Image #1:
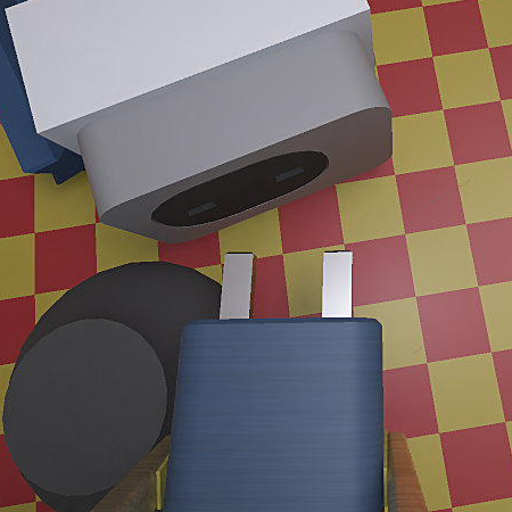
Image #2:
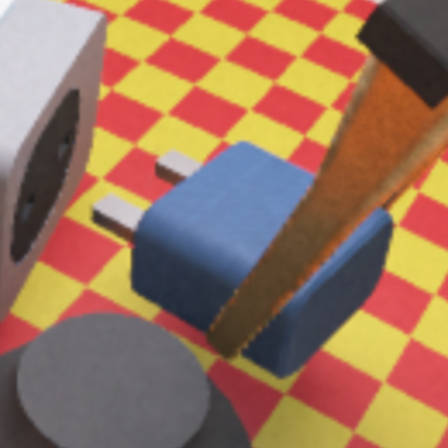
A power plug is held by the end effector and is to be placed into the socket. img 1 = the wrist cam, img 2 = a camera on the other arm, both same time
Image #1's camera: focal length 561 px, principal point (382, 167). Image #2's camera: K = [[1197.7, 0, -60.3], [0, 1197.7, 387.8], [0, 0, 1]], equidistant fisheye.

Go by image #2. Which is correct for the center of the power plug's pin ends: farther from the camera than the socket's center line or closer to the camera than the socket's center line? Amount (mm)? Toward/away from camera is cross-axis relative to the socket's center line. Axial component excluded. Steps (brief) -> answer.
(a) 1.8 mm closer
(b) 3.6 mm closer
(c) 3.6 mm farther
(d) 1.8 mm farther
Image #2: leading end at (131, 183), socket at (47, 175)
Image #1: leading end at (289, 252), socket at (245, 191)
Let g be the gap along the axis, d the offset away from image #2's camera, and s the offset downward in image #2
s ≈ -3.5 mm
In image #2 it looks 17.7 mm out along the axis: 0.98 g + 0.21 d = 17.7
In image #1 it looks 4.9 mm across the axis (right is positive): 0.85 d - 0.52 s = 4.9
Solving: g = 17.3 mm, d = 3.6 mm
Answer: c

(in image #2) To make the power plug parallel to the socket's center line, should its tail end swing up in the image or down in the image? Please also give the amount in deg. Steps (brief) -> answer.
Leading end at (131, 183)
50 mm back along its center line: (329, 290)
If it were straight, that would be at (355, 255)
The difference has a component of 40.0 px down in the image
At about 4.93 px/mm, that's 40.0 / 4.93 = 8.1 mm
Its tail end leans asin(8.1 / 50) = 9° that way, so its leading end points up in the image
Answer: 9 degrees up

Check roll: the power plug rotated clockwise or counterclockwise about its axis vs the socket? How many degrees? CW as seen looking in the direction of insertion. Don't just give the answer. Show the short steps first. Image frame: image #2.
Across its leading end, its midline runs from (130, 190) to (131, 175)
Matched to the socket, that would run from (131, 190) to (131, 176)
So it's rolled about 2° clockwise
Answer: 2 degrees clockwise

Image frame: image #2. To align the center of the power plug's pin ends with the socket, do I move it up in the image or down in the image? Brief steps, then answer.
Leading end at (131, 183), socket at (47, 175)
Gap along the axis ≈ 17.4 mm
Pushed straight in, it lands at (55, 160)
Its miss has a component of 16.4 px up in the image
Scale that way ≈ 4.63 px/mm
Offset = 16.4 / 4.63 = 3.5 mm
Answer: down

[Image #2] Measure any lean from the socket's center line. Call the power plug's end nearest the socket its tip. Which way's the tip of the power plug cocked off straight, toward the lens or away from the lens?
Away
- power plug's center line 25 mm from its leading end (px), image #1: (284, 370)
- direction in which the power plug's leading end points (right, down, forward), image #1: [-0.01, -0.94, 0.35]
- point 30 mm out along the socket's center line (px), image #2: (181, 216)
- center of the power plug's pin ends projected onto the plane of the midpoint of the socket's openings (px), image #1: (264, 183)
